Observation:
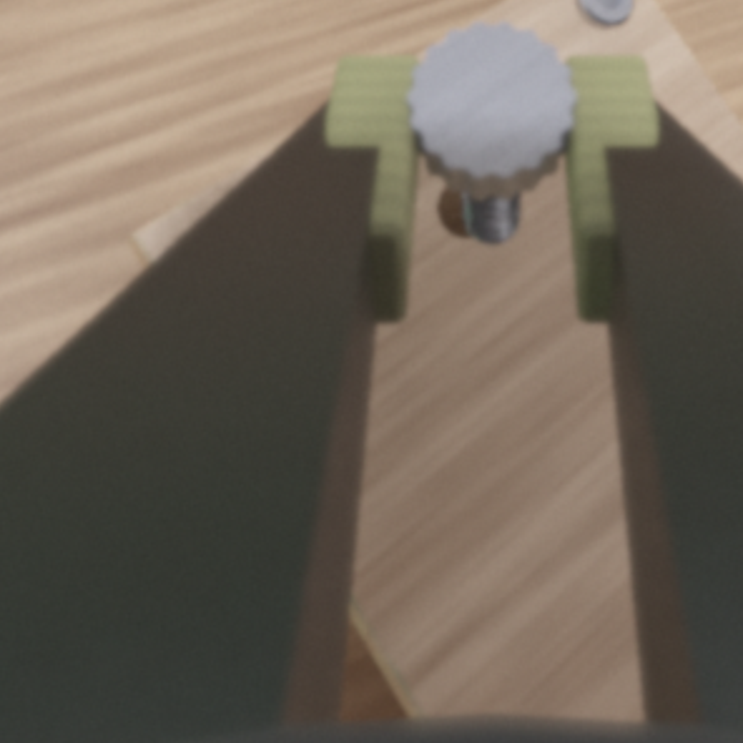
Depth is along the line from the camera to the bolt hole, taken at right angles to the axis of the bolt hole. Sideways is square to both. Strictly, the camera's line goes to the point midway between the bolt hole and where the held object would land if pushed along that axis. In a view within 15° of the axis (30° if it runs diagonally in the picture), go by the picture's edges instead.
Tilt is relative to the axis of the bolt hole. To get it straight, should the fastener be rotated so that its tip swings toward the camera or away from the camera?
Toward the camera
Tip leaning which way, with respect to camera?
Away from the camera.
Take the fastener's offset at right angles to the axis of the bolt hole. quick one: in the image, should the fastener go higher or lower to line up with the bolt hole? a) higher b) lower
a
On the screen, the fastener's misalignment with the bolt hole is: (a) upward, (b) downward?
(b) downward
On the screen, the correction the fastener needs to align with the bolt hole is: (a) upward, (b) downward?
(a) upward
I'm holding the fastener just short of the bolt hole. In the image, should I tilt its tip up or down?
Up
